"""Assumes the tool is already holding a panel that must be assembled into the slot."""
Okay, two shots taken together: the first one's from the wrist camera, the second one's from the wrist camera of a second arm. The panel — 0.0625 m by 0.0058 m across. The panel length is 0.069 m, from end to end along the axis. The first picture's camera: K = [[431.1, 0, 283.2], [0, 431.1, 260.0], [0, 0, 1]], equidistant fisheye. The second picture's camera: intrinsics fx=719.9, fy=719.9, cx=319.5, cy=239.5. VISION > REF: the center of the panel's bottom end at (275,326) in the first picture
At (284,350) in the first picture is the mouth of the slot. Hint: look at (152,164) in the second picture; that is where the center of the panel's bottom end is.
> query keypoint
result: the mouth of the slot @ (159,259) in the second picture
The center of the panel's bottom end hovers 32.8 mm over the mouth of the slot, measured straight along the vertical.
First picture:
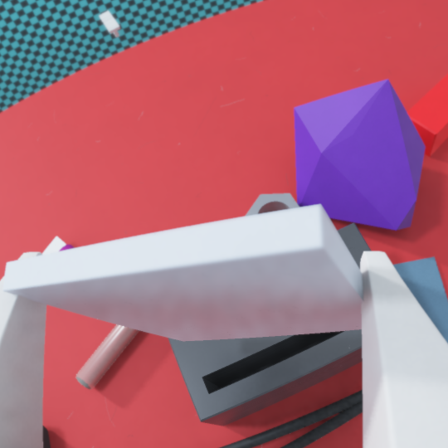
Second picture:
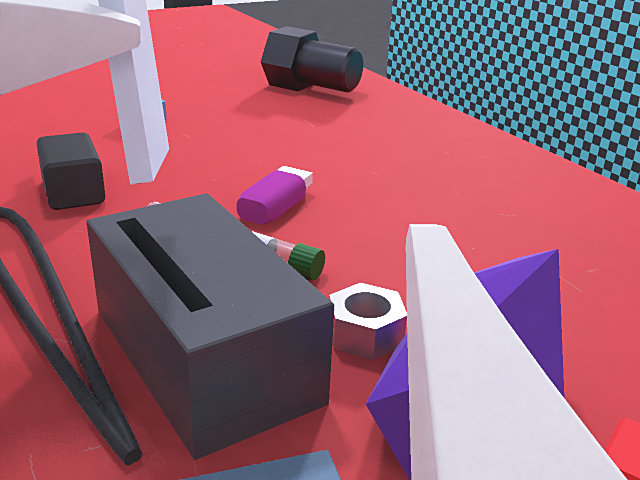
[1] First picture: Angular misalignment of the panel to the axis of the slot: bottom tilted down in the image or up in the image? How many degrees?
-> 6 degrees up
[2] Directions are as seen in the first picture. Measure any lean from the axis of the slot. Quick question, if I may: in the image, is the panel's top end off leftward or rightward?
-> It is off 14° leftward.
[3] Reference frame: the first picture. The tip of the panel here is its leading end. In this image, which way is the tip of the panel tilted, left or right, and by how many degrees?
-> Right, 14 degrees
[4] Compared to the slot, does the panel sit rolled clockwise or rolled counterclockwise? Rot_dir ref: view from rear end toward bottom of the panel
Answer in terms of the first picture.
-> clockwise
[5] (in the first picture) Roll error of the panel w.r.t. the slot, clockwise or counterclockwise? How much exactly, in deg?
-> 25 degrees clockwise
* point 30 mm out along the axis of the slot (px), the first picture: (276,329)
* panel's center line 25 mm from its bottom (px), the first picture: (239,311)
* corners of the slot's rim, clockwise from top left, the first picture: (201,377), (356,304), (365,320), (208,394)
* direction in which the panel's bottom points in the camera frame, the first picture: [0.32, 0.29, 0.90]
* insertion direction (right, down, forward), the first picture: [0.08, 0.40, 0.91]
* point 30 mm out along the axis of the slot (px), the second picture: (152,173)
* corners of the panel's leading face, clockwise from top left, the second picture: (152,151), (169,149), (153,181), (130,184)
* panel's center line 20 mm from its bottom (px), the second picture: (141,96)
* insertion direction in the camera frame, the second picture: [-0.04, 0.87, 0.48]
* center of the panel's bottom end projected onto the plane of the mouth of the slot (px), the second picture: (160,259)
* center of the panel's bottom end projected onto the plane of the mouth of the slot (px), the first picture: (283,349)
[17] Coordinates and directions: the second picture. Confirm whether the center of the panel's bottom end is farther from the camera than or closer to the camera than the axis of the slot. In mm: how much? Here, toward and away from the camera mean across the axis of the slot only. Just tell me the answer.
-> 0.0 mm
